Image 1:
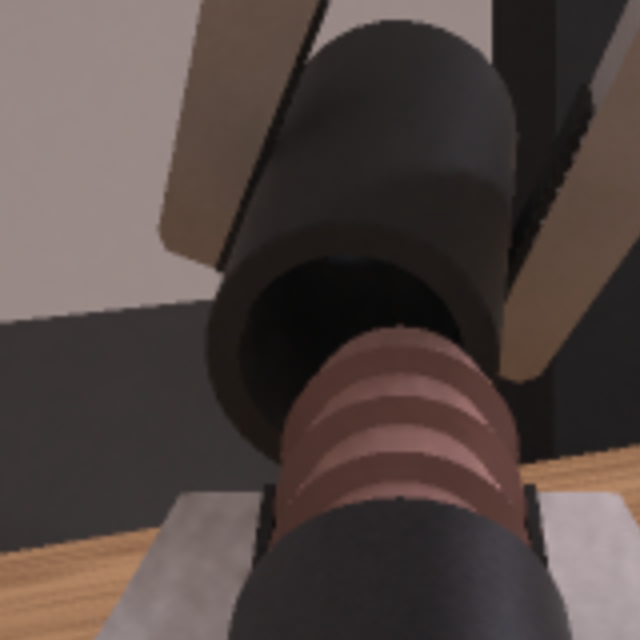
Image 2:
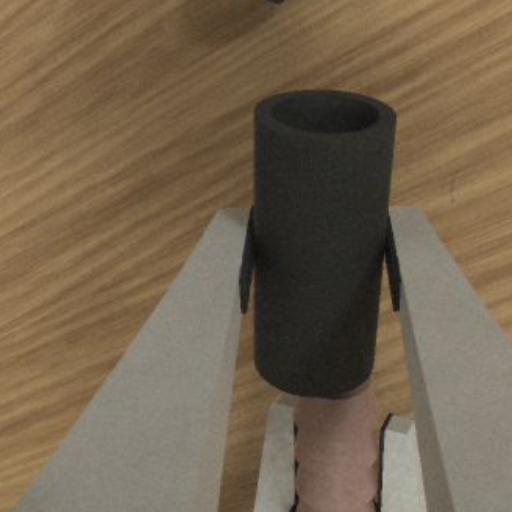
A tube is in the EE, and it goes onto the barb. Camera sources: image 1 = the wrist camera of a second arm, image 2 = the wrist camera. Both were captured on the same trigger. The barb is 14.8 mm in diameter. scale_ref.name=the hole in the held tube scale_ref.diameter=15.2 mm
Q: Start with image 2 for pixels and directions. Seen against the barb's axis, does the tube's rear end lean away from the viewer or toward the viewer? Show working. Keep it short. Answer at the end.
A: If it were straight, the tube would be seen about 57° from end-on
It's seen about 52° from end-on
Its rear end leans 57 - 52 = 5° toward the viewer, so its leading end points away from the viewer
Final answer: Toward
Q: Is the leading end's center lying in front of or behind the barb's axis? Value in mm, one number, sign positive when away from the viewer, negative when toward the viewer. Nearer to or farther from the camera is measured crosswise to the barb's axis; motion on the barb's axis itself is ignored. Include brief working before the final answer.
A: Image 2: leading end at [314, 358], barb at [336, 378]
Image 1: leading end at [351, 360], barb at [400, 409]
Let g be the gap along the axis, d the offset away from image 2's camera, and s the offset to the right in image 2
s ≈ -3.6 mm
In image 2 it looks 3.2 mm out along the axis: 0.82 g + 0.57 d + 0.01 s = 3.2
In image 1 it looks 3.3 mm out along the axis: 0.41 g - 0.85 d - 0.33 s = 3.3
Solving: g = 4.2 mm, d = -0.4 mm
Final answer: -0.4
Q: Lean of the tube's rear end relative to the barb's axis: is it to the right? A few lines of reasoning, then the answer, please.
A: Leading end at [314, 358]
30 mm back along its center line: [321, 194]
If it were straight, that would be at [312, 187]
The difference has a component of 9.5 px to the right
At about 6.78 px/mm, that's 9.5 / 6.78 = 1.4 mm
Its rear end leans asin(1.4 / 30) = 3° that way, so its leading end points to the left
Final answer: Yes
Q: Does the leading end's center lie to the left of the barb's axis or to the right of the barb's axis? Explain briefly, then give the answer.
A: Leading end at [314, 358], barb at [336, 378]
Gap along the axis ≈ 4.2 mm
Pushed straight on, it lands at [314, 380]
Its miss has a component of 21.8 px to the left
Scale that way ≈ 6.0 px/mm
Offset = 21.8 / 6.0 = 3.6 mm
Final answer: Left
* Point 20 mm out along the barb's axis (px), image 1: [400, 298]
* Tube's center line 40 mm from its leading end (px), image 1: [398, 145]
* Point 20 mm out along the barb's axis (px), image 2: [336, 271]
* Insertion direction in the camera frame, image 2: [0.00, 0.92, 0.40]
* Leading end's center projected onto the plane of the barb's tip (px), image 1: [350, 385]
